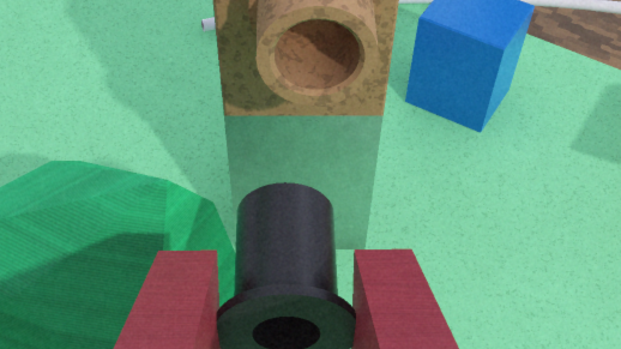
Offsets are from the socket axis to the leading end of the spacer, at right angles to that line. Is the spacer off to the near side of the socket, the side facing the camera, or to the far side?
far
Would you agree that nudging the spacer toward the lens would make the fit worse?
No
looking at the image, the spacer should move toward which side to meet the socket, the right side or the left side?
the right side
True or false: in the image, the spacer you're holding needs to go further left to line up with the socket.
False
